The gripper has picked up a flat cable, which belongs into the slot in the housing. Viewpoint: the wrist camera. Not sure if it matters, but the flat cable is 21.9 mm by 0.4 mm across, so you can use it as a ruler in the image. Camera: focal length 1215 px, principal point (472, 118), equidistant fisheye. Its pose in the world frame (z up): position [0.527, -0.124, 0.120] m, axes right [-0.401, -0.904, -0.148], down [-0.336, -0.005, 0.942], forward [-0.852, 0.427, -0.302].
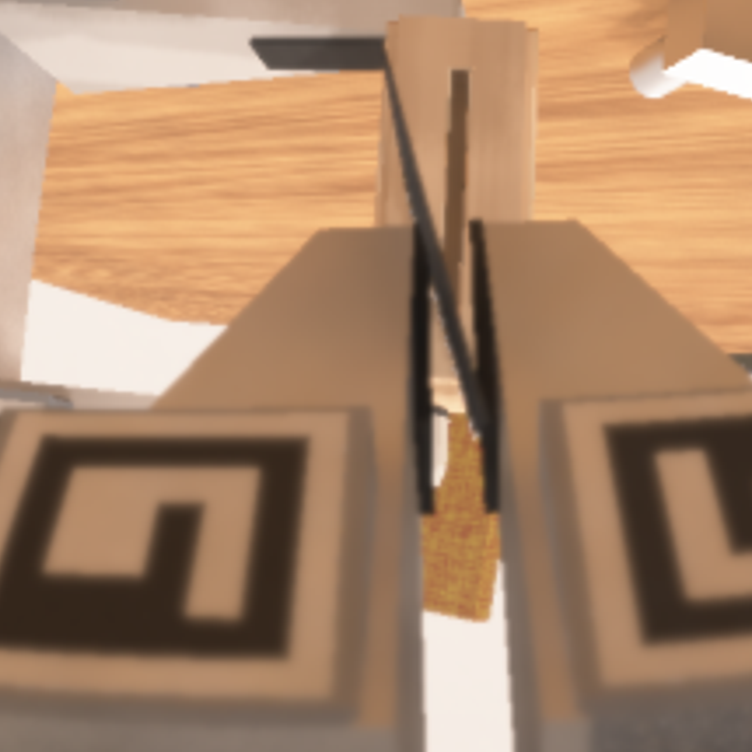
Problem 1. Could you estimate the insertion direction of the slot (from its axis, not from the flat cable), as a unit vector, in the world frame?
[-0.90, 0.43, -0.01]
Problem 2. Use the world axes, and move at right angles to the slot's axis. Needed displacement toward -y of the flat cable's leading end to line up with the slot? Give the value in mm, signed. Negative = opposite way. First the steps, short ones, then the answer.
Move to the right ≈ 1.1 mm, along [-0.42, -0.89, -0.15]
Move toward the bottom of the picture ≈ -11.3 mm, along [-0.07, -0.13, 0.99]
y: 1.1 × -0.89 + -11.3 × -0.13 = 0.5 mm
So: -0.5
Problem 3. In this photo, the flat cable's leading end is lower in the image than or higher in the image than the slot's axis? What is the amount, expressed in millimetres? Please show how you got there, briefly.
Leading end at (441, 317), slot at (454, 191)
Gap along the axis ≈ 0.3 mm
Pushed straight in, it lands at (441, 317)
Its miss has a component of 125.9 px toward the bottom of the picture
Scale that way ≈ 11.16 px/mm
Offset = 125.9 / 11.16 = 11.3 mm
So: lower, 11.3 mm
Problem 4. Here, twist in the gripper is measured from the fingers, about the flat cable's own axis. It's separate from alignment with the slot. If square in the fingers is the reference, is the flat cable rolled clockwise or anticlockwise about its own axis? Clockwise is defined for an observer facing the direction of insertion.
anticlockwise
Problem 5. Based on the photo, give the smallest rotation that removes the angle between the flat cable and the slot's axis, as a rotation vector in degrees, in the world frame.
[0, 1, -1]
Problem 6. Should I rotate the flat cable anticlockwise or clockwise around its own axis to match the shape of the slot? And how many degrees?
clockwise, 18°
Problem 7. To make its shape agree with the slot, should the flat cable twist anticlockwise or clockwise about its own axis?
clockwise
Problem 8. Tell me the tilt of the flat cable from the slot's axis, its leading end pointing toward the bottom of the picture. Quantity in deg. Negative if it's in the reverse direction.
-1
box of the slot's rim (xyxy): [439, 69, 469, 320]
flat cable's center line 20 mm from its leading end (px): (437, 282)
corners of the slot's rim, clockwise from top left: (451, 69), (469, 69), (458, 320), (439, 320)
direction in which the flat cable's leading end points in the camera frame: [-0.01, 0.28, 0.96]
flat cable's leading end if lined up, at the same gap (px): (454, 191)
